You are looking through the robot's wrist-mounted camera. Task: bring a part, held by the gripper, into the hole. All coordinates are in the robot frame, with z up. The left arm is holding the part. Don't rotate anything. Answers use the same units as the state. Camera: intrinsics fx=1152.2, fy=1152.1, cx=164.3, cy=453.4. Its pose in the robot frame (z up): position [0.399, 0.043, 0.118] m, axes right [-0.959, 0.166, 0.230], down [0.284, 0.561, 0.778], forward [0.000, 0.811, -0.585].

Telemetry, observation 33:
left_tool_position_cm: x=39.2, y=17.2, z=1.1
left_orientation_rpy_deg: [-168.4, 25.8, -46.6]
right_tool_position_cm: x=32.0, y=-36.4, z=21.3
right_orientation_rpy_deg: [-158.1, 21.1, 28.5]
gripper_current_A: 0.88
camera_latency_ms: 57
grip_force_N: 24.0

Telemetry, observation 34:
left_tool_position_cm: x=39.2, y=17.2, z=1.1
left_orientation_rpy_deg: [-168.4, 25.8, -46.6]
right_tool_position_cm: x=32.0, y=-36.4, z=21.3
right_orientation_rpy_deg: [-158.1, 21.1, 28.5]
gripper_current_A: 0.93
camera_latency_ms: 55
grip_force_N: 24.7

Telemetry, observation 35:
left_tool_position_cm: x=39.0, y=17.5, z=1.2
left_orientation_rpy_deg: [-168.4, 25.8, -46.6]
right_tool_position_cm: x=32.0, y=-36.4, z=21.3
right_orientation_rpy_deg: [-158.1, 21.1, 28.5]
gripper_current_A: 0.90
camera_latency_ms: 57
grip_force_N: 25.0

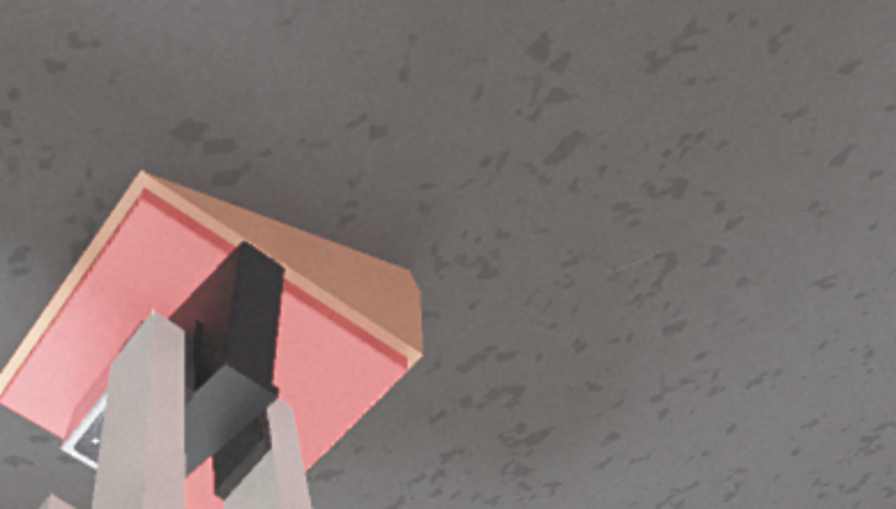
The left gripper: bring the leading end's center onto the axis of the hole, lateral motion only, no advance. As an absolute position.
x=41.2, y=20.0, z=1.2

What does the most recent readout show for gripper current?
0.90 A

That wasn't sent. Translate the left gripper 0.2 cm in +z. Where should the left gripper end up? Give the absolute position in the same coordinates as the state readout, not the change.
x=39.0, y=17.5, z=1.4
